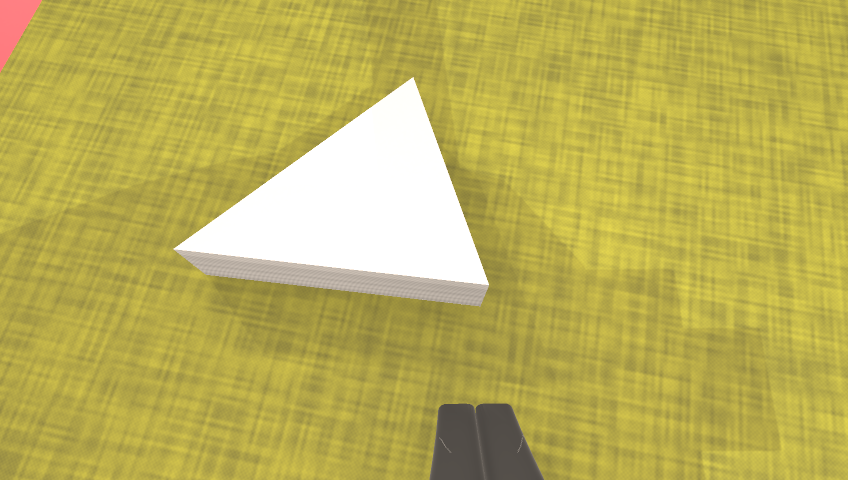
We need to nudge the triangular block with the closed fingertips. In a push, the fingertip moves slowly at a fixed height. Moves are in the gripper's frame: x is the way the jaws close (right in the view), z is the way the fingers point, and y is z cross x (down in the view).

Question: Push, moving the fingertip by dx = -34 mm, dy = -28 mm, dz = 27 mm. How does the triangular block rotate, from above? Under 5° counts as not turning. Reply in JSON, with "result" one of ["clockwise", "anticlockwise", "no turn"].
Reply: {"result": "clockwise"}
